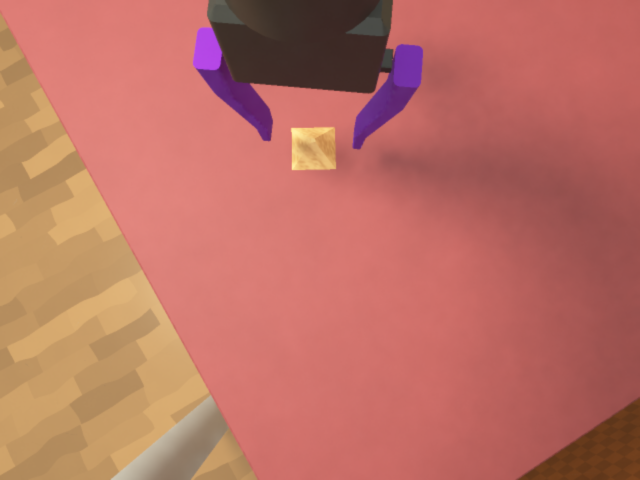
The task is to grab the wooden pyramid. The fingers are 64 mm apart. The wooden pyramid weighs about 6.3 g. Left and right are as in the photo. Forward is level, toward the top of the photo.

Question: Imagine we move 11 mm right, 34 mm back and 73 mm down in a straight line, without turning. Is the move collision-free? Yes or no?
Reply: No
